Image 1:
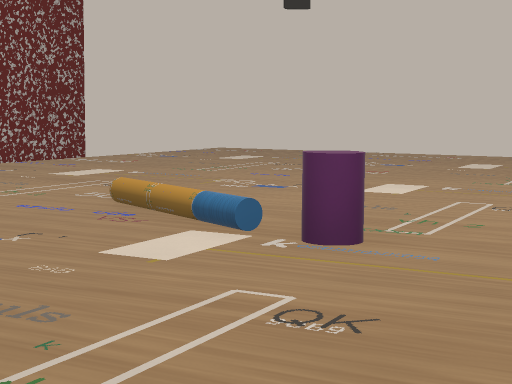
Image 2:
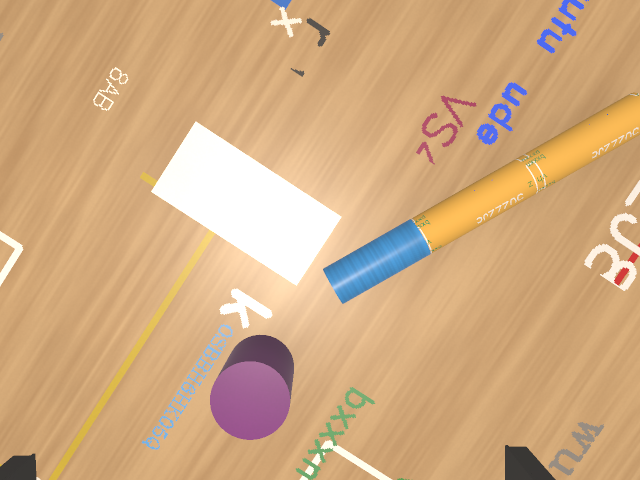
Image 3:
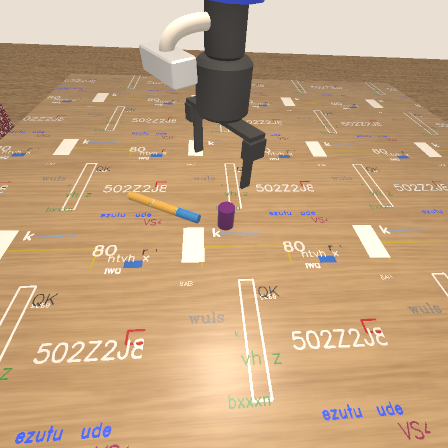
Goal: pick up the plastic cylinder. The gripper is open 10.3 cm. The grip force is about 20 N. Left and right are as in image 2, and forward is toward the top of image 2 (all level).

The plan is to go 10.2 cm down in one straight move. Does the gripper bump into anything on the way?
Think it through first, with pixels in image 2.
Path of the gripper's tip: (272, 479) to (290, 355)
Height above the table: 11.0 cm to 0.9 cm
Nothing is in the way.
Answer: No.
